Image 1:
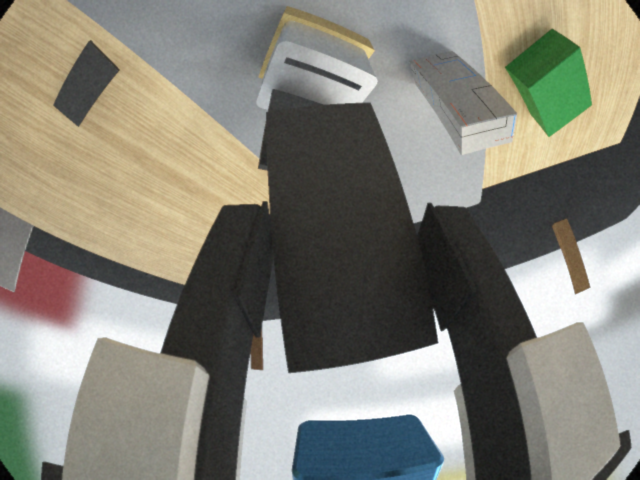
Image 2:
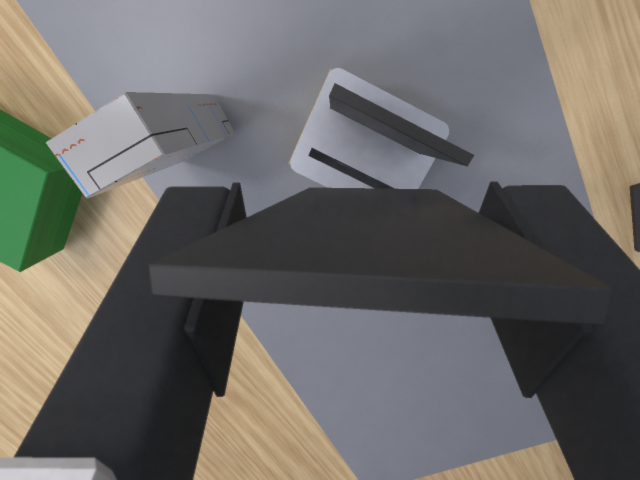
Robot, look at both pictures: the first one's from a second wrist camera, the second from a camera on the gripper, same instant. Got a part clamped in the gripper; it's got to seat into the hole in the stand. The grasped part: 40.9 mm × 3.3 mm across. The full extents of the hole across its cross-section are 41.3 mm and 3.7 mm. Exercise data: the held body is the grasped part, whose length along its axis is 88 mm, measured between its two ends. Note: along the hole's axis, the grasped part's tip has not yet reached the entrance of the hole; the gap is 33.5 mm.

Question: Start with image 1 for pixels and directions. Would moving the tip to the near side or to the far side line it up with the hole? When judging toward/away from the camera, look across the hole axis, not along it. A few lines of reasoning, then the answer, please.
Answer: Tip at (319, 107), hole at (324, 73)
Gap along the axis ≈ 33.5 mm
Pushed straight in, it lands at (317, 69)
Its miss has a component of 4.5 px to the near side
Scale that way ≈ 1.67 px/mm
Offset = 4.5 / 1.67 = 2.7 mm
Answer: Far side

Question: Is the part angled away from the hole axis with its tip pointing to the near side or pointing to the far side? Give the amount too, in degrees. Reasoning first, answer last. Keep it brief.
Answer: Tip at (319, 107)
50 mm back along its center line: (343, 225)
If it were straight, that would be at (323, 222)
The difference has a component of 5.4 px to the far side
At about 1.54 px/mm, that's 5.4 / 1.54 = 3.5 mm
Its tail end leans asin(3.5 / 50) = 4° that way, so its tip points to the near side
Answer: Near side, 4 degrees

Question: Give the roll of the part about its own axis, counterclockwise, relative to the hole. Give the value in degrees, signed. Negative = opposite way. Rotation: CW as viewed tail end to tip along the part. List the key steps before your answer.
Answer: Across its tip, its midline runs from (266, 114) to (369, 105)
Matched to the hole, that would run from (267, 96) to (362, 120)
So it's rolled about 26° counterclockwise
Answer: 26

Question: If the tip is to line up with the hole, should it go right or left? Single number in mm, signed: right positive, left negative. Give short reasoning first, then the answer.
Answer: Tip at (319, 107), hole at (324, 73)
Gap along the axis ≈ 33.5 mm
Pushed straight in, it lands at (317, 69)
Its miss has a component of 6.9 px left
Scale that way ≈ 2.06 px/mm
Offset = 6.9 / 2.06 = 3.3 mm
Answer: 3.3

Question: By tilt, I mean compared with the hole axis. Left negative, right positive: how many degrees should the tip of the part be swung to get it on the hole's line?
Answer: 7°

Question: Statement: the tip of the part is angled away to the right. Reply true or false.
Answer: false

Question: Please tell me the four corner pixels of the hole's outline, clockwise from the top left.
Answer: (286, 57), (362, 86), (358, 90), (283, 63)

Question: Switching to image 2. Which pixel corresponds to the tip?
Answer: (371, 193)

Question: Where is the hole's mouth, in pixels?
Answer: (354, 173)

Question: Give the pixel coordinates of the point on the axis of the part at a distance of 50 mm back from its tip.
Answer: (367, 219)

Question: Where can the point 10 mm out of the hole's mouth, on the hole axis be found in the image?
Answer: (356, 176)

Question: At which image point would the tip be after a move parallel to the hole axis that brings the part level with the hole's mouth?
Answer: (362, 179)
